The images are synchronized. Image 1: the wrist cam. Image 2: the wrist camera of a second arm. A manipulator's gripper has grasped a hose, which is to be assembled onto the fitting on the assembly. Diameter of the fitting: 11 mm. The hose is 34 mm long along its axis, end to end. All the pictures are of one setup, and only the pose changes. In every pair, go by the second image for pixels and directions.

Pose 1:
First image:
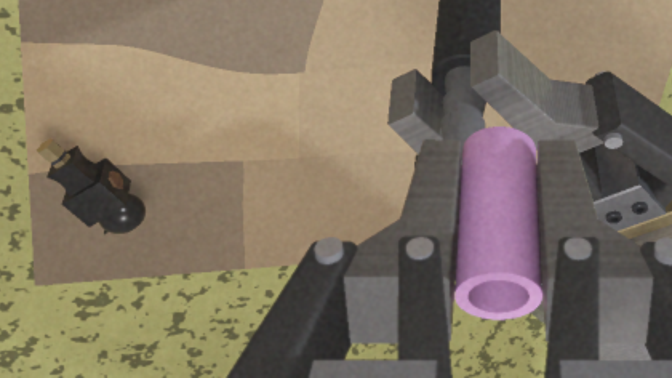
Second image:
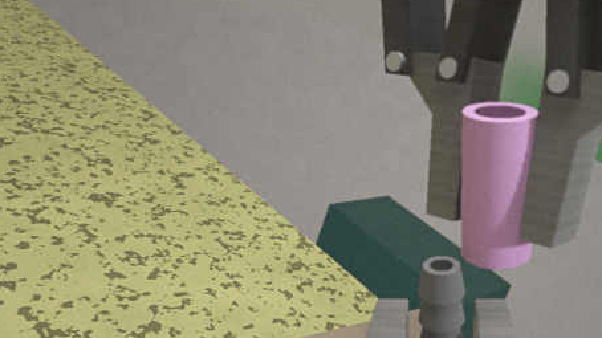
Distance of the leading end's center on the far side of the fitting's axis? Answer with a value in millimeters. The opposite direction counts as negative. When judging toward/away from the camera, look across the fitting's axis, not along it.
4

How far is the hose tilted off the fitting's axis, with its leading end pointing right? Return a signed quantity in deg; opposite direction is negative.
0.0

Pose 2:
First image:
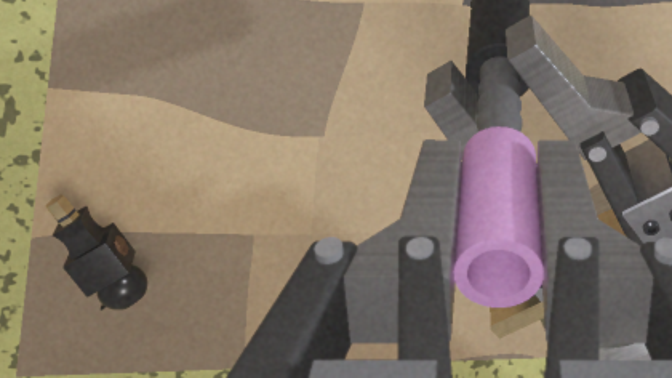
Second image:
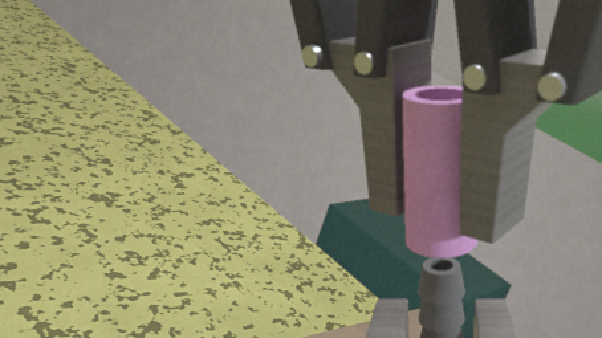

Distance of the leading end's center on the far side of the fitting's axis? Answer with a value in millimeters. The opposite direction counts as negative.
0

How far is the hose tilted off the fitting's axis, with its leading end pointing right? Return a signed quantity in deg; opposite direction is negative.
0.0

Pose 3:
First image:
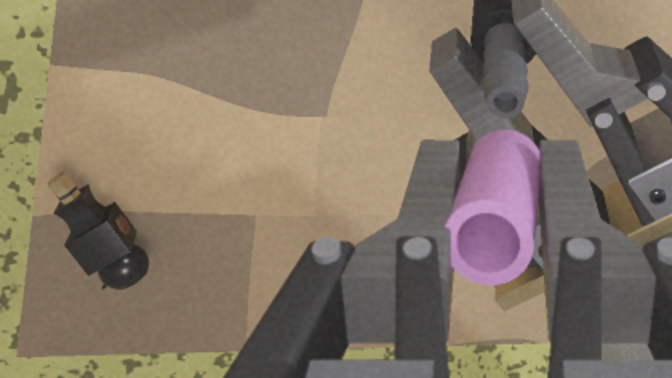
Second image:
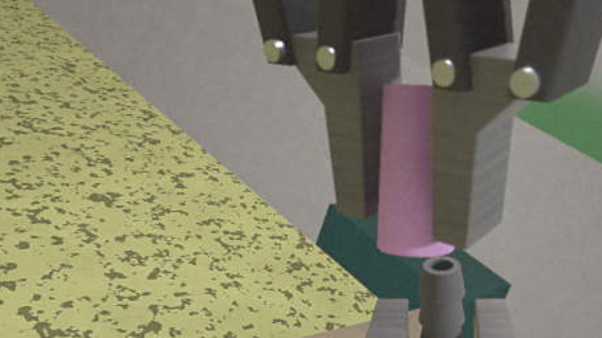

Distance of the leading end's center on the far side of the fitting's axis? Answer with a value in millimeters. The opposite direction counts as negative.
-9

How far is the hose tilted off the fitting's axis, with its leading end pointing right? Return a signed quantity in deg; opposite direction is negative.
-2.8

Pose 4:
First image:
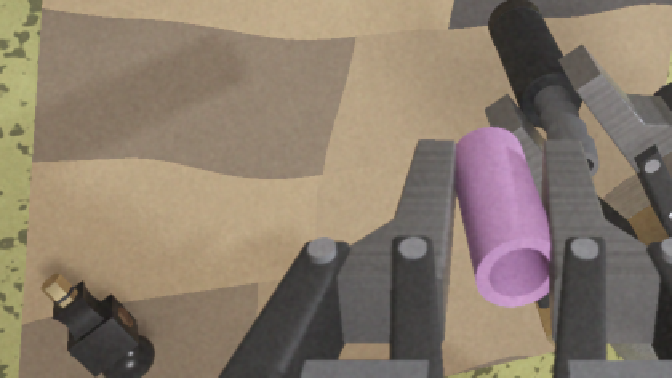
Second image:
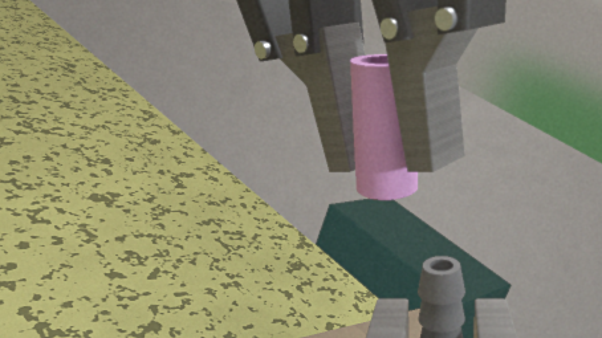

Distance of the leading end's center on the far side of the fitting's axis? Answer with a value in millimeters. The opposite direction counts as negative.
26

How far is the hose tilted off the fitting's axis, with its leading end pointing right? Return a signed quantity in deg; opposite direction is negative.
0.0

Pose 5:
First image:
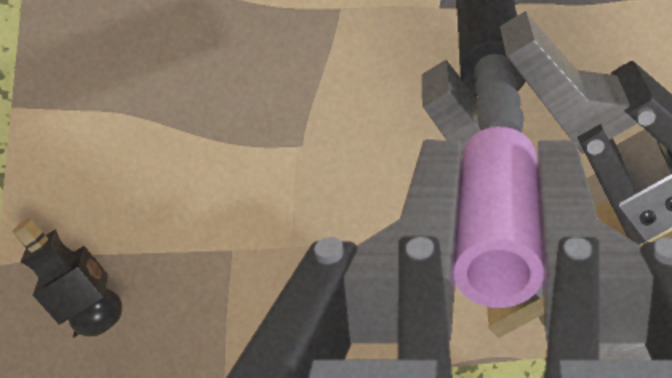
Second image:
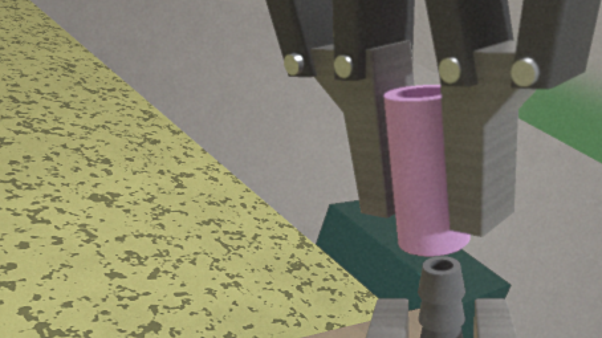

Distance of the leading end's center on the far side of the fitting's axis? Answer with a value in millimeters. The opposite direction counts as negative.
0

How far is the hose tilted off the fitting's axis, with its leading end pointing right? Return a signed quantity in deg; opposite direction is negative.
4.0
